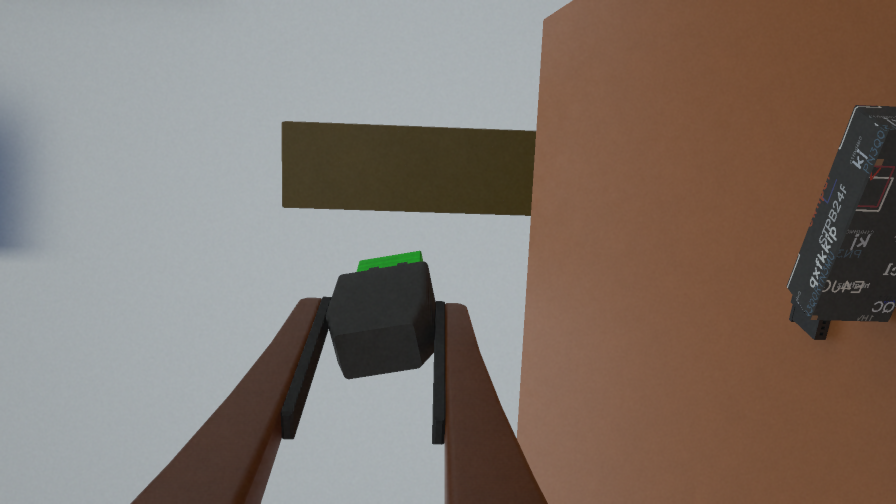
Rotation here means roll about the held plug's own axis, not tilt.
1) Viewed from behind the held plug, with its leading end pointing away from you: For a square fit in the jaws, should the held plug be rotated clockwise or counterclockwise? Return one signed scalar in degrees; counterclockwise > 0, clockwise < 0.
-13
